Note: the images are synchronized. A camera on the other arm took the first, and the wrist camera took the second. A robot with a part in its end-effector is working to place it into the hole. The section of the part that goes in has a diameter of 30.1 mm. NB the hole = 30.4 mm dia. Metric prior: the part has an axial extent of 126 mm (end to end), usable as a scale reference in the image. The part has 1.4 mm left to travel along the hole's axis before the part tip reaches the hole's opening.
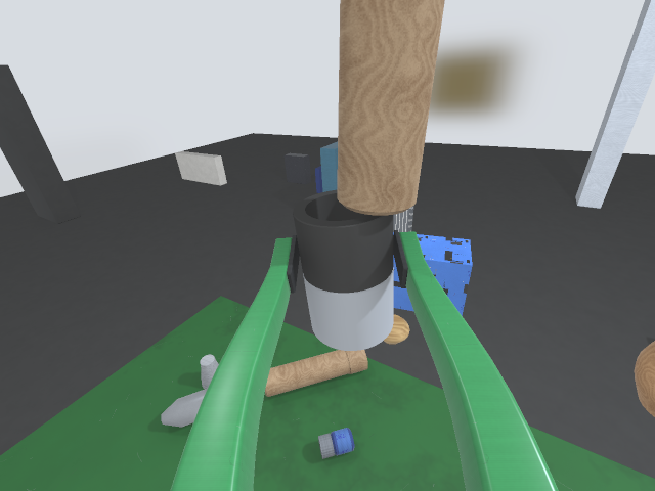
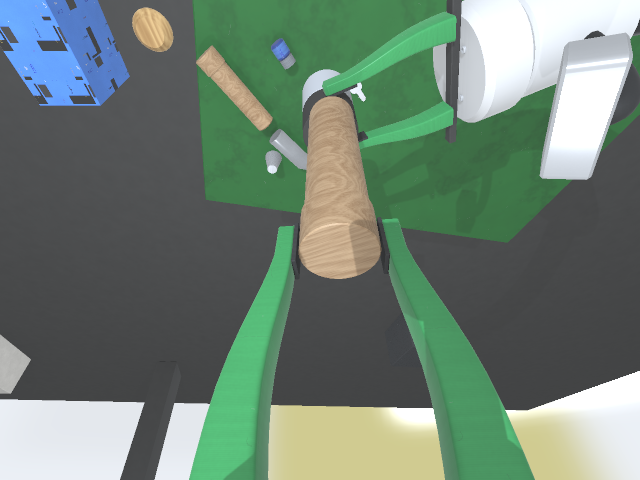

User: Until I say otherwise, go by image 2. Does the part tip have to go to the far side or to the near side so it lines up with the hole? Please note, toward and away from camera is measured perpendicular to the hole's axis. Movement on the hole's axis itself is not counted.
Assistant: Far side
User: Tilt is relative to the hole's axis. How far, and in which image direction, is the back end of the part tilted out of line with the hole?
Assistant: 2° to the left
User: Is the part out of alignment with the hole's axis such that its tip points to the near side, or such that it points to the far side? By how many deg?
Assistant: 6 degrees to the far side
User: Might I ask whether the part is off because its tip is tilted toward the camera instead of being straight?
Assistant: No
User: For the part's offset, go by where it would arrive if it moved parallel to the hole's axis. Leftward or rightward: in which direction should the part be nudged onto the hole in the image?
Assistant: Leftward
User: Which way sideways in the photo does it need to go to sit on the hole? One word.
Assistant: left
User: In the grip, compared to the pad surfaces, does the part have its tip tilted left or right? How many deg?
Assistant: 0 degrees
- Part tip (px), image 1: [375, 202]
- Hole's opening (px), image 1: [342, 205]
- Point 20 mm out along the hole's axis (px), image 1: [338, 155]
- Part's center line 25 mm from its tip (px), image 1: [380, 134]
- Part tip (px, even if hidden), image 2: [331, 117]
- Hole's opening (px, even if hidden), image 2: [330, 134]
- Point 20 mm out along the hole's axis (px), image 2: [332, 150]
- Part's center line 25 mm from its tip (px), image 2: [332, 134]
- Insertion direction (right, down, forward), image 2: [-0.04, -0.77, 0.63]
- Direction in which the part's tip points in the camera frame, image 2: [0.00, -0.71, 0.70]
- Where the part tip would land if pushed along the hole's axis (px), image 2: [331, 116]
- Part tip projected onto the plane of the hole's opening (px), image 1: [375, 205]
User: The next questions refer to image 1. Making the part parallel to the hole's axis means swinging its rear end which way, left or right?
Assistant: Left
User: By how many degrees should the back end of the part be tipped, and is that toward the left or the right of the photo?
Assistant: 6°, toward the left.
